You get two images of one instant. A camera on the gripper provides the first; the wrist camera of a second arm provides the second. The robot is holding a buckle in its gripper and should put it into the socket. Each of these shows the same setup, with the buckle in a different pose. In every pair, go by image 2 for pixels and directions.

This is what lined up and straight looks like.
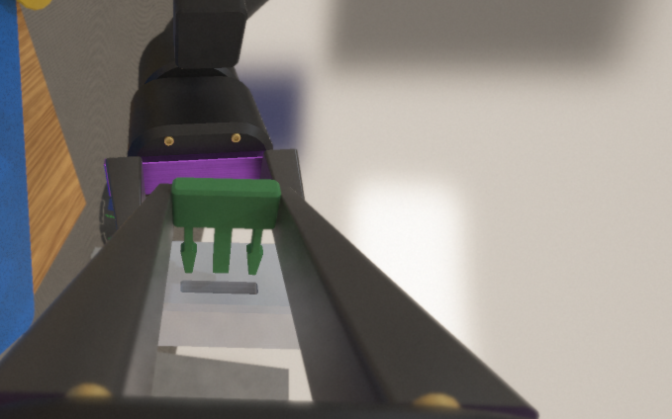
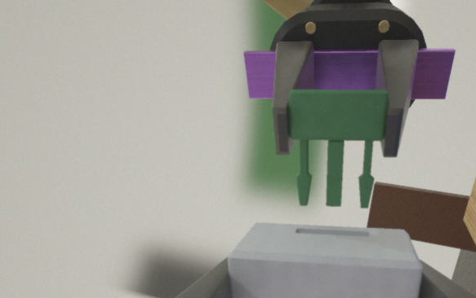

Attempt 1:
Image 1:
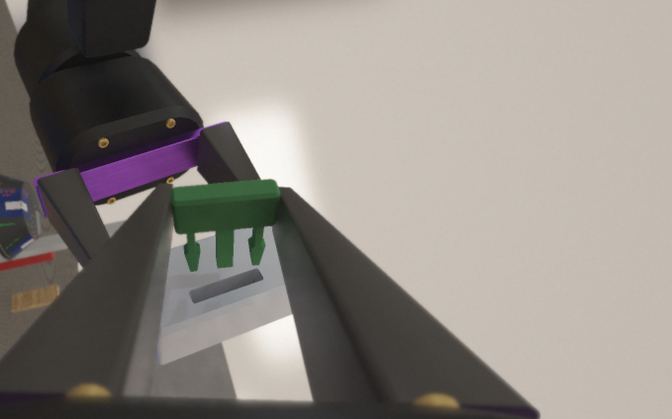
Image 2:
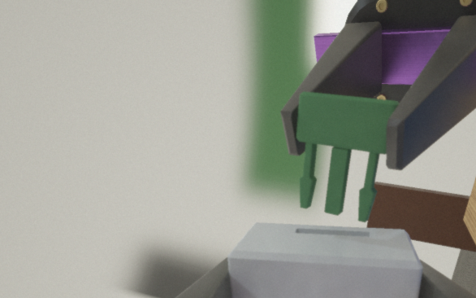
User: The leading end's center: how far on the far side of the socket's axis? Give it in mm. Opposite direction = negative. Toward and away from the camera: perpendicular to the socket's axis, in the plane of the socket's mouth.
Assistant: -3.8

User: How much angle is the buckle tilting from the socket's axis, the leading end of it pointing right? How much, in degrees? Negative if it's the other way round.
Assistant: -5

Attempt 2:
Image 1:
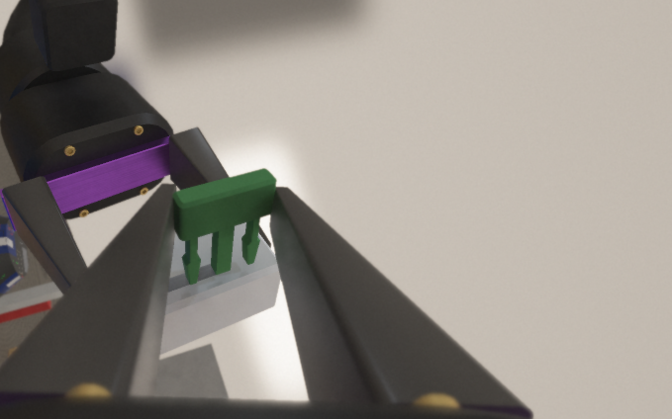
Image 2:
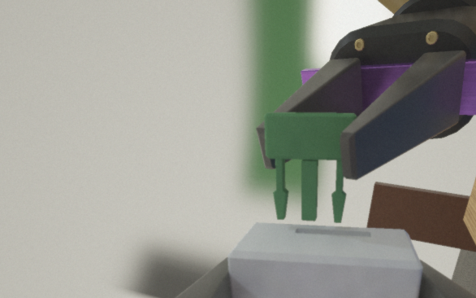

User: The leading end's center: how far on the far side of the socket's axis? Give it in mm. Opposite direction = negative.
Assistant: 3.9

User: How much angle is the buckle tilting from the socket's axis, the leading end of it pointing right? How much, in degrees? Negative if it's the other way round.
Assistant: 0

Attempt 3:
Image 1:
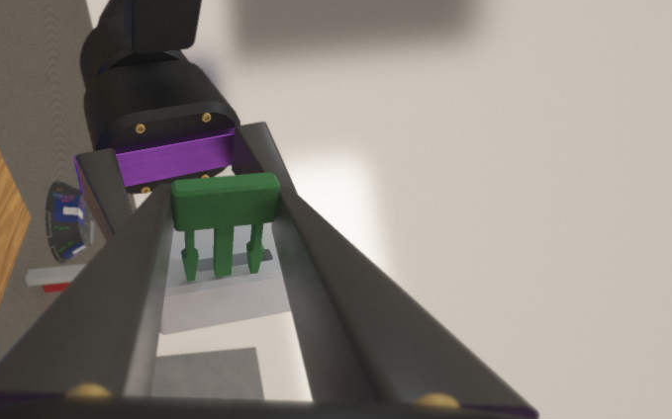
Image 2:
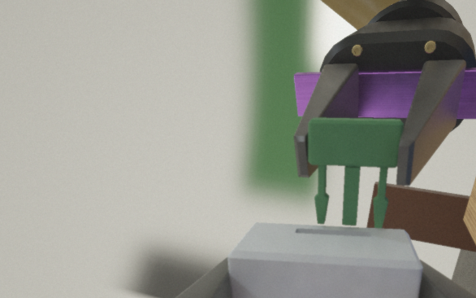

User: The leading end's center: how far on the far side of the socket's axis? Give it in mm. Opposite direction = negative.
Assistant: 5.4

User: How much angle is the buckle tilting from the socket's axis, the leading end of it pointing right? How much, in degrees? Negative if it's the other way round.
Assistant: 0
